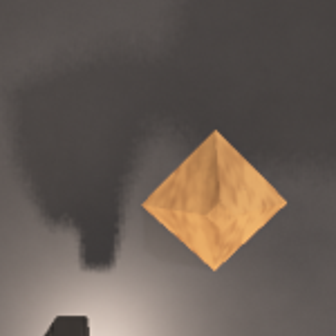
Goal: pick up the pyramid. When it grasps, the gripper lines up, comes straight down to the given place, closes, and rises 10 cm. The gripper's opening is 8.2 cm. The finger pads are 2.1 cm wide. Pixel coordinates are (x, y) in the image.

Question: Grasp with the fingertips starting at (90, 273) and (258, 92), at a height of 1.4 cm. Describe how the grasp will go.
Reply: The fingers miss it, and close on air.
